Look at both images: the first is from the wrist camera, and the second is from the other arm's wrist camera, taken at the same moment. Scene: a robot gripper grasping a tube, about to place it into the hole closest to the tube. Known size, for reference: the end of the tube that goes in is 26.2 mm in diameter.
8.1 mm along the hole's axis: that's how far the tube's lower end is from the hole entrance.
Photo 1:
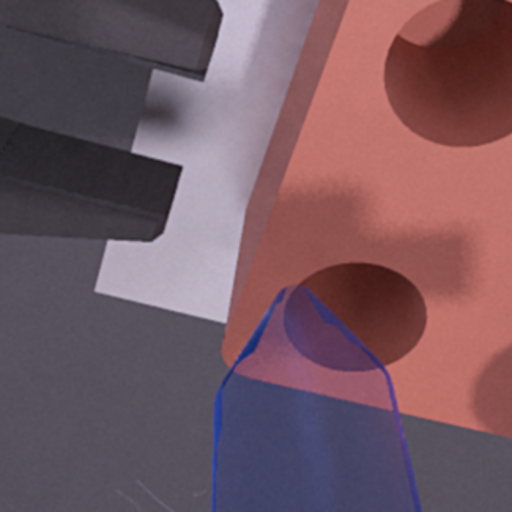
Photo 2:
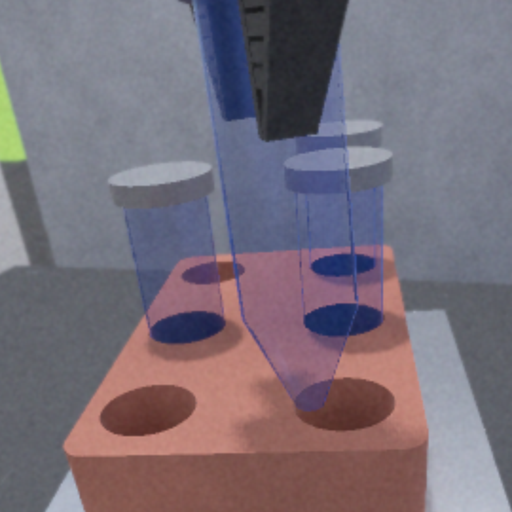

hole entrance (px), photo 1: (355, 319)
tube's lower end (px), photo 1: (294, 299)
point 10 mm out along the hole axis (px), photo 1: (356, 358)
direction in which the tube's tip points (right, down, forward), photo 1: [-0.16, -0.48, 0.86]
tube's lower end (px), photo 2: (310, 405)
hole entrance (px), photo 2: (343, 402)
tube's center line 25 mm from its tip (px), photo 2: (298, 304)
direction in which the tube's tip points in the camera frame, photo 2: [0.13, 0.89, 0.44]
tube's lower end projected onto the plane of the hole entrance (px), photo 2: (312, 432)
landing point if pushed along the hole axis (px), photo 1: (296, 269)
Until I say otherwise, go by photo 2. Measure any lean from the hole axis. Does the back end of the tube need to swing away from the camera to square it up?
No
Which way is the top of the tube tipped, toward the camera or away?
away
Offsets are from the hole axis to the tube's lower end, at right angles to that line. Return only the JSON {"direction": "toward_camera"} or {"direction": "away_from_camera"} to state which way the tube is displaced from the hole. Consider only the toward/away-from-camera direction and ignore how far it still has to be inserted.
{"direction": "toward_camera"}
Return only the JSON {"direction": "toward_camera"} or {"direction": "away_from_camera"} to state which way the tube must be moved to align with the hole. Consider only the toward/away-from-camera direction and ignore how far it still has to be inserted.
{"direction": "away_from_camera"}
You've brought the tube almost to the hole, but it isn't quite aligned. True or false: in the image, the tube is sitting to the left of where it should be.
True
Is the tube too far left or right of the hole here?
left
